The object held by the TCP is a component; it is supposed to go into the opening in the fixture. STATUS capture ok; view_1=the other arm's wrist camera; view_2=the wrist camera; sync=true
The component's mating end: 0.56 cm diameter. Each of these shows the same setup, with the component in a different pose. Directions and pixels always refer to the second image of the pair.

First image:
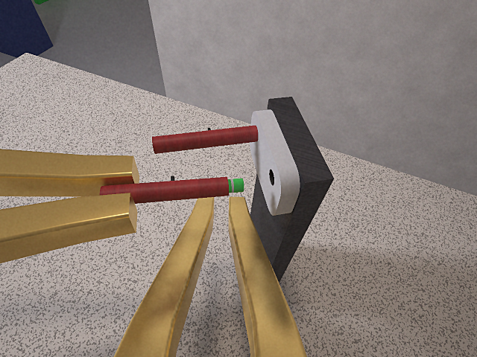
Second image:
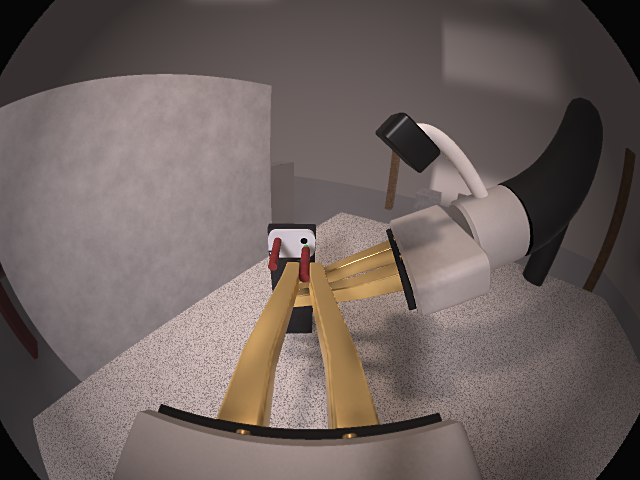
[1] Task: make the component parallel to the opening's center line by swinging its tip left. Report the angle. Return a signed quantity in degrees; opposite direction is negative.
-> 2

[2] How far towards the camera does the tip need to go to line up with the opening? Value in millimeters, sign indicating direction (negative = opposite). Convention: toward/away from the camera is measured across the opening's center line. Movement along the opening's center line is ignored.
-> 0.2
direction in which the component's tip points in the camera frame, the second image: [-0.02, -0.43, 0.90]

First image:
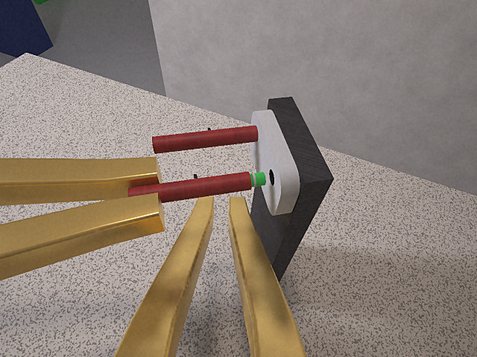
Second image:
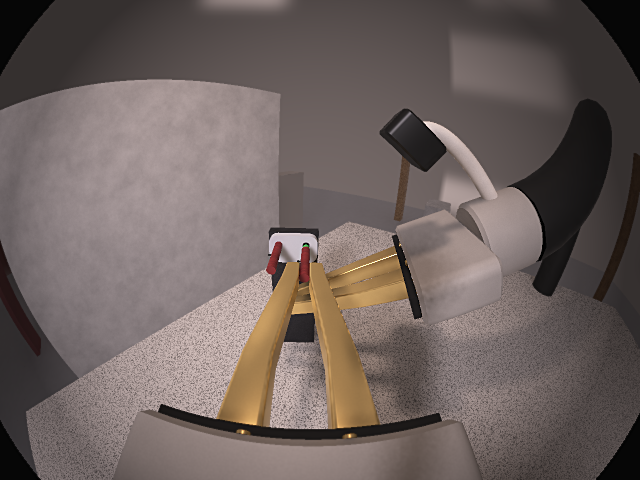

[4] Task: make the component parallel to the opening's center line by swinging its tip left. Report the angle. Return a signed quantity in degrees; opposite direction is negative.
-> 0

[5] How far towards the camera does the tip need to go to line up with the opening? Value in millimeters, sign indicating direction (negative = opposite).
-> 0.0
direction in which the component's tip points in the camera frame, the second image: [-0.02, -0.43, 0.90]

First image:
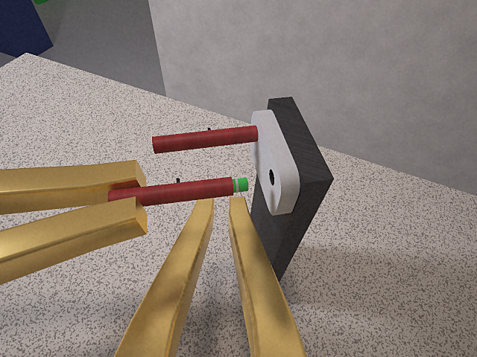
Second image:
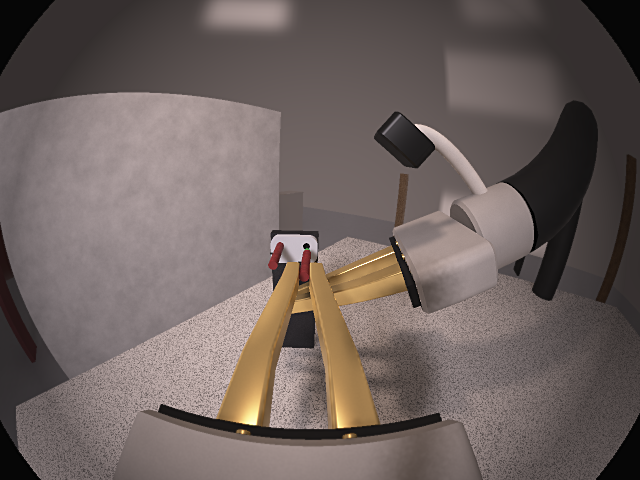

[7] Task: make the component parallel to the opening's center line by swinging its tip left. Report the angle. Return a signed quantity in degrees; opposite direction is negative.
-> 2

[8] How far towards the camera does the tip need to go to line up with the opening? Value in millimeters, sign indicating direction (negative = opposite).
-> 0.8
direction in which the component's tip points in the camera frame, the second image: [0.00, -0.35, 0.94]

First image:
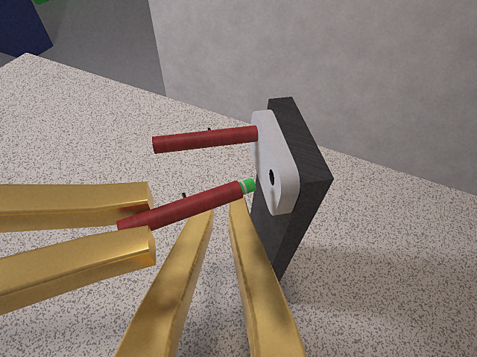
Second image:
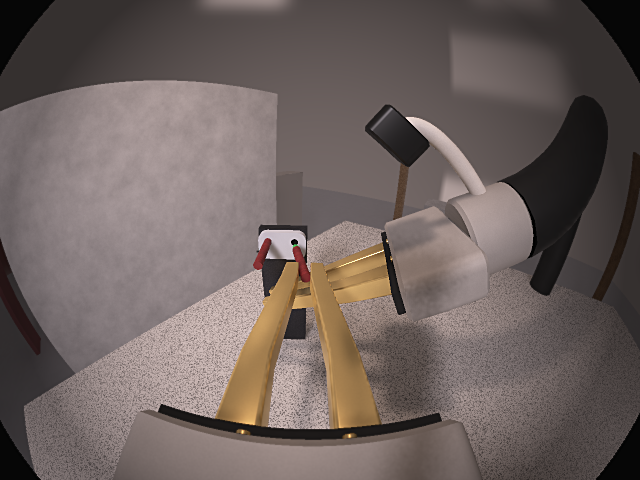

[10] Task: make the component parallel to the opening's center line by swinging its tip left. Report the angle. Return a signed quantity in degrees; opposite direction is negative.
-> -12

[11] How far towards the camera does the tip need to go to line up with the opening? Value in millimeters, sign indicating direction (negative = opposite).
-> 0.7
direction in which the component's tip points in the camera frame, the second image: [-0.24, -0.44, 0.87]

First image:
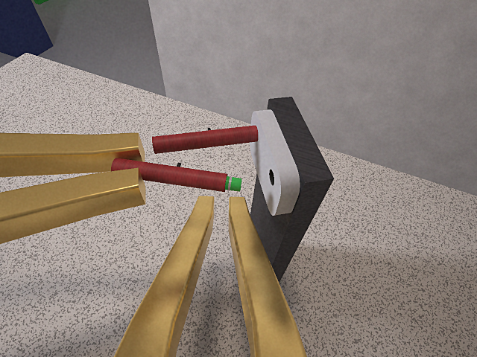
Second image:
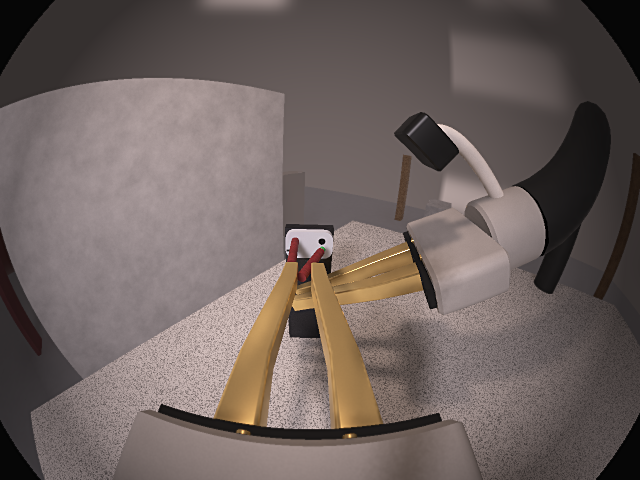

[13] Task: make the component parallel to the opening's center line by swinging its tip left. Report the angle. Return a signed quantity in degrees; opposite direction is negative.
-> 19

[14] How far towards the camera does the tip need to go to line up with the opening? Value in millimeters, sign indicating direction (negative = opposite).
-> 2.1
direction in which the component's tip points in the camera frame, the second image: [0.31, -0.39, 0.87]
